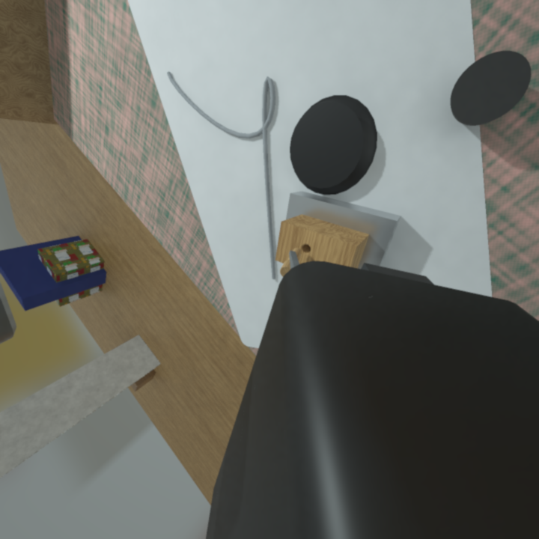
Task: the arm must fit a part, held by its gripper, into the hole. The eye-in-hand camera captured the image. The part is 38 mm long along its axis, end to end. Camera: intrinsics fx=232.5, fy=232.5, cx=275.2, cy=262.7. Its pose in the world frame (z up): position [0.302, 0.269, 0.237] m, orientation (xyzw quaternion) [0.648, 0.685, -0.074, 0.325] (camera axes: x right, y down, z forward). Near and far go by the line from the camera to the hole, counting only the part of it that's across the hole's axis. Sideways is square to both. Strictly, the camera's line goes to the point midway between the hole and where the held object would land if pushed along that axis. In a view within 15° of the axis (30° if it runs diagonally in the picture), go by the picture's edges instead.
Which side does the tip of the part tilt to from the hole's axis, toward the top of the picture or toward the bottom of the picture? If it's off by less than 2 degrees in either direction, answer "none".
Up
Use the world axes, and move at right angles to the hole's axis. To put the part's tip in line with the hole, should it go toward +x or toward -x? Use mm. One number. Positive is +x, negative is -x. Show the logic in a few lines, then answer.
Move toward the bottom of the picture ≈ 1.8 mm, along [0.82, 0.57, 0.00]
Move further from the camera ≈ -4.8 mm, along [0.57, -0.82, 0.00]
x: 1.8 × 0.82 + -4.8 × 0.57 = -1.3 mm
So: -1.3
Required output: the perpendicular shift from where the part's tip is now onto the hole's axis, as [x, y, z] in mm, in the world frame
[-1.2, 5.0, 0.0]
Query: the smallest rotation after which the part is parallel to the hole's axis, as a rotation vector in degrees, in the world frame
[17, -4, 0]
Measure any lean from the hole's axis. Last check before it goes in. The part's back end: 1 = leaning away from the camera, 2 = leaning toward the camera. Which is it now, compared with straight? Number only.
2
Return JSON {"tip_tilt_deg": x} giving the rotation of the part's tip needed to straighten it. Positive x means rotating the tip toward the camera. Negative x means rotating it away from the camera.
{"tip_tilt_deg": 11}
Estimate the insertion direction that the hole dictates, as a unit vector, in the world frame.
[0.00, 0.00, -1.00]
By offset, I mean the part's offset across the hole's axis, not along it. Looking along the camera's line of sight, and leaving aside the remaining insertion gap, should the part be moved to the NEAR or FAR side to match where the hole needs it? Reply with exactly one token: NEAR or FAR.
NEAR
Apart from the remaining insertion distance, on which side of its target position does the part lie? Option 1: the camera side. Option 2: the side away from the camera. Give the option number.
2
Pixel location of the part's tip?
(297, 252)
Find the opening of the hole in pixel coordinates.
(306, 249)
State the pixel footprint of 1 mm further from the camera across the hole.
1.0
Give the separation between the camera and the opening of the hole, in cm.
20.0 cm
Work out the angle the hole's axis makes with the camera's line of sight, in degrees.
31
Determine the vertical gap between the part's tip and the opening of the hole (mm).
6.8
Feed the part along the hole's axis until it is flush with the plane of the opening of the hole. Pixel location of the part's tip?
(300, 249)
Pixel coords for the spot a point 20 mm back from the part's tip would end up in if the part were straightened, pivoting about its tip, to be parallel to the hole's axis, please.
(285, 259)
